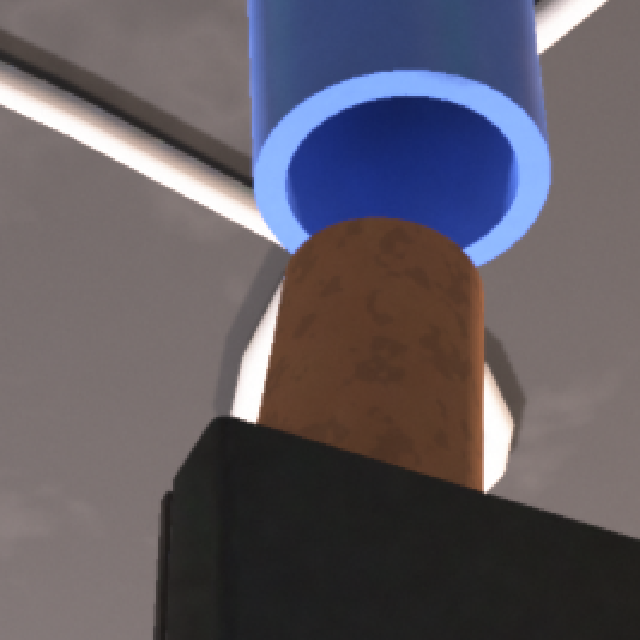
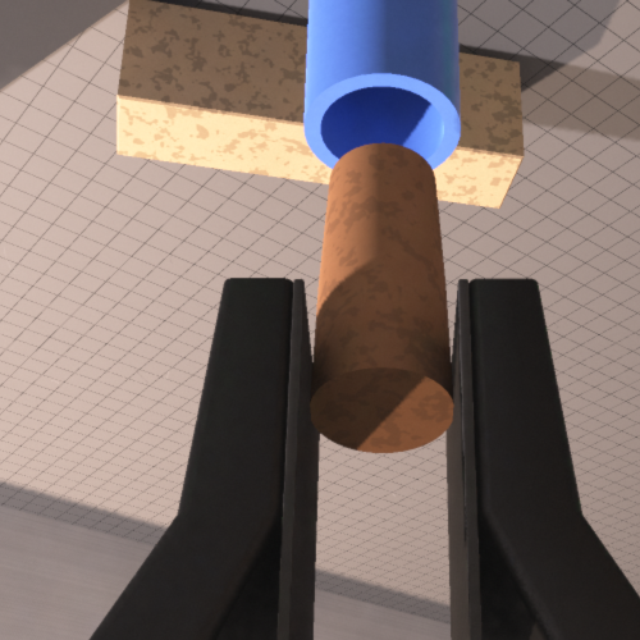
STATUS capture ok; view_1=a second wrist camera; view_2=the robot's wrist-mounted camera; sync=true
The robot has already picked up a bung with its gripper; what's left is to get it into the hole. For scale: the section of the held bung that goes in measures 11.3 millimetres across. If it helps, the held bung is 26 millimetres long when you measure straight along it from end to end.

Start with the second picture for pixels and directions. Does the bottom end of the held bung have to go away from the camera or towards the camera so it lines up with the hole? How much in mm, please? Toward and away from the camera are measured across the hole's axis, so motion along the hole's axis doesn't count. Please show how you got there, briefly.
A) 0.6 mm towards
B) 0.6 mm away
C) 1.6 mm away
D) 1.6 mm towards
The second picture: tip at (382, 184), hole at (382, 131)
The first picture: tip at (383, 292), hole at (402, 183)
Let g be the gap along the axis, d the offset away from the second picture's camera, and s the offset to the right in the second picture
s ≈ 0.1 mm
In the second picture it looks 4.8 mm out along the axis: 0.75 g + 0.66 d = 4.8
In the first picture it looks -1.3 mm across the axis (right is positive): 0.87 d + 0.5 s = -1.3
Solving: g = 7.8 mm, d = -1.6 mm
Answer: C
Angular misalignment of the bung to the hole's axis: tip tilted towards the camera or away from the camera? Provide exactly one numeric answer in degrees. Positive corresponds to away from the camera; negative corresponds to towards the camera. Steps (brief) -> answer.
Tip at (382, 184)
20 mm back along its center line: (382, 351)
If it were straight, that would be at (381, 368)
The difference has a component of 15.8 px towards the camera
At about 6.01 px/mm, that's 15.8 / 6.01 = 2.6 mm
Its back end leans asin(2.6 / 20) = 7° that way, so its tip points away from the camera
Answer: +7
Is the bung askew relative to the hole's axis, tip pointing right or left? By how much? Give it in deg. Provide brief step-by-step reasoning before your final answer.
Tip at (382, 184)
20 mm back along its center line: (382, 351)
If it were straight, that would be at (381, 368)
The difference has a component of 0.7 px right
At about 11.62 px/mm, that's 0.7 / 11.62 = 0.1 mm
Its back end leans asin(0.1 / 20) = 0° that way
Answer: 0 degrees
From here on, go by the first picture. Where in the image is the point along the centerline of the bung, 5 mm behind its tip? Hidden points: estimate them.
(376, 368)
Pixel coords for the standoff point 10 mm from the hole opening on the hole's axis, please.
(412, 336)
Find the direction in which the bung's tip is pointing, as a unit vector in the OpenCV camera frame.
[0.07, -0.87, 0.49]
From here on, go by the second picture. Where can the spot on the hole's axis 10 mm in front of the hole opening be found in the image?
(381, 213)
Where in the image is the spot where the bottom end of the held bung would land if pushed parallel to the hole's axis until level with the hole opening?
(383, 119)
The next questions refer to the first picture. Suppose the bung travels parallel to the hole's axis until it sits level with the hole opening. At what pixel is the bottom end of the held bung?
(376, 174)
